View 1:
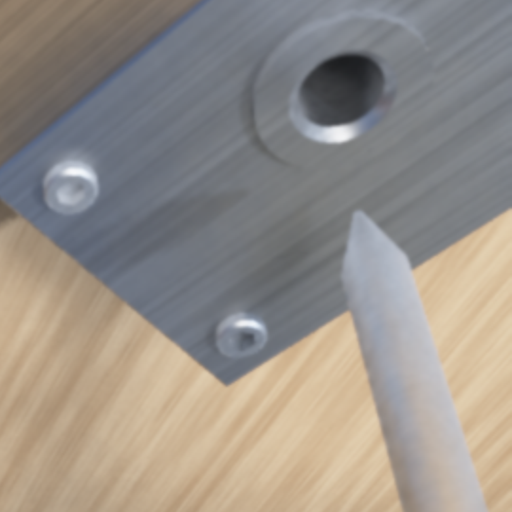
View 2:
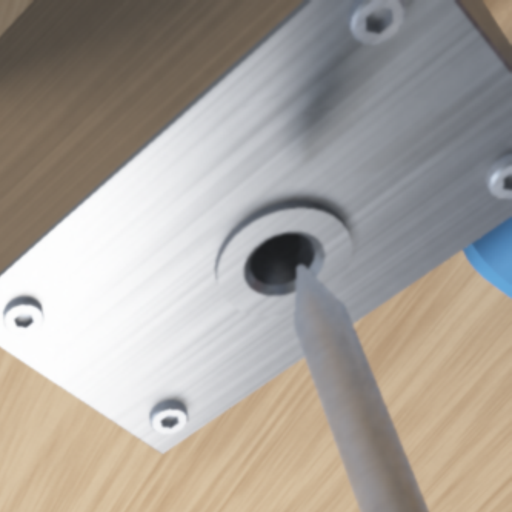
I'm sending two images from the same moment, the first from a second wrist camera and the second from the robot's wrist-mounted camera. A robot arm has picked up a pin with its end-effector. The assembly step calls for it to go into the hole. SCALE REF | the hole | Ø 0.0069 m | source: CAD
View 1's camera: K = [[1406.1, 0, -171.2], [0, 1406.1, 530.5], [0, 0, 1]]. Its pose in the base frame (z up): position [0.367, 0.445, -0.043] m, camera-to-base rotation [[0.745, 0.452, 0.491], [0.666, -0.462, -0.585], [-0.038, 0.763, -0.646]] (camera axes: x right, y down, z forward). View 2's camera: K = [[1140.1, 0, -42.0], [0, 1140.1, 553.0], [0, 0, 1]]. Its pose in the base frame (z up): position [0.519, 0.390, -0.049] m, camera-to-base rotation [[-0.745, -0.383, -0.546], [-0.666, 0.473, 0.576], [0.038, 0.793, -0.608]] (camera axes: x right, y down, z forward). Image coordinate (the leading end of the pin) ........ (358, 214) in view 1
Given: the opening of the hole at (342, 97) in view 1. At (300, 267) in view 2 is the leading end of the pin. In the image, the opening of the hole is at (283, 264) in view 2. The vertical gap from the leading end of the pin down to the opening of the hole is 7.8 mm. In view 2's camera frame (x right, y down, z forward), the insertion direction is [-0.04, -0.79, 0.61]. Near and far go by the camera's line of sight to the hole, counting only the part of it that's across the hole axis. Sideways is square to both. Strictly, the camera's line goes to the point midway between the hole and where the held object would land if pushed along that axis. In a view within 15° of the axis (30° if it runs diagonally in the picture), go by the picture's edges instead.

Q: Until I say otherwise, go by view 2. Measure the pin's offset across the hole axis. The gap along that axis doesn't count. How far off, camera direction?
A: 5.8 mm too close to the camera.

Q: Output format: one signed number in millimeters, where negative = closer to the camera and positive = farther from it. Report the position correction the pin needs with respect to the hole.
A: 5.8
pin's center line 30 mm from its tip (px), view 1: (435, 480)

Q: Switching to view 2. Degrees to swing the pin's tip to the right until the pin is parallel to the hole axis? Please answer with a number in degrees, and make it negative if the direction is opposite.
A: 1
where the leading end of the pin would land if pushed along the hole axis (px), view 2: (283, 218)
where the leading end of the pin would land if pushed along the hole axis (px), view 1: (339, 157)
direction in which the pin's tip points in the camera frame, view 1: [0.08, -0.74, 0.66]

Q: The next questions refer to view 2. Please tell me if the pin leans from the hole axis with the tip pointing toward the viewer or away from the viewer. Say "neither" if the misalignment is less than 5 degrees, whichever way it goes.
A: neither

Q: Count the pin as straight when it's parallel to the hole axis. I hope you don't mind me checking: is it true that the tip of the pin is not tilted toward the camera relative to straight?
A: No
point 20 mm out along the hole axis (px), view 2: (328, 398)
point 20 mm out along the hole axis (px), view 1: (397, 252)
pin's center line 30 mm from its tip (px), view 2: (392, 507)

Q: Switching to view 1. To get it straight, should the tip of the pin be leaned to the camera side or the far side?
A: Lean it 2° to the camera side.

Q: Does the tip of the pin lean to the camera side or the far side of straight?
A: It leans to the far side, by 2°.

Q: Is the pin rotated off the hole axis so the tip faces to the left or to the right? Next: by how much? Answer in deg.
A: right, 1 degree

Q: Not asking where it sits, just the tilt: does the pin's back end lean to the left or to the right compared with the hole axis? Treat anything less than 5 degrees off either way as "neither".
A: neither
